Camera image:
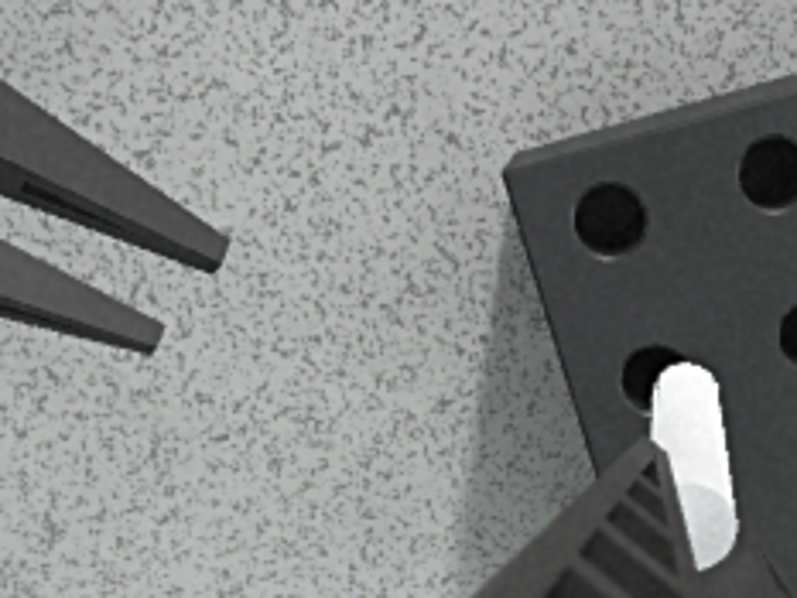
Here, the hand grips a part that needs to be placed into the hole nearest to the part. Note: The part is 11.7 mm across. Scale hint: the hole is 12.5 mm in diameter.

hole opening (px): (655, 381)
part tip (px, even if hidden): (685, 394)
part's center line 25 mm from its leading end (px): (686, 432)
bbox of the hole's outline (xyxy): [621, 348, 688, 413]
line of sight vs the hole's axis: 15°
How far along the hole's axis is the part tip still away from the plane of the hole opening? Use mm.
Unclear when looking along the axis: roughly 0 to 16 mm. A side view would settle it.
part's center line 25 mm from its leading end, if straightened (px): (697, 434)
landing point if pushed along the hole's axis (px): (682, 384)
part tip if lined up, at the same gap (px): (657, 390)
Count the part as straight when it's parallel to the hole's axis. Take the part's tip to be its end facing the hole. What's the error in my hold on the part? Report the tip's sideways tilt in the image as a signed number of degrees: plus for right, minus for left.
4°
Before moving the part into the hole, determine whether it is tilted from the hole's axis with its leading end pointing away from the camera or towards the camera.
away
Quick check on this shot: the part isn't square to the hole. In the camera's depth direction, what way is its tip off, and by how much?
Away from the camera, 2°
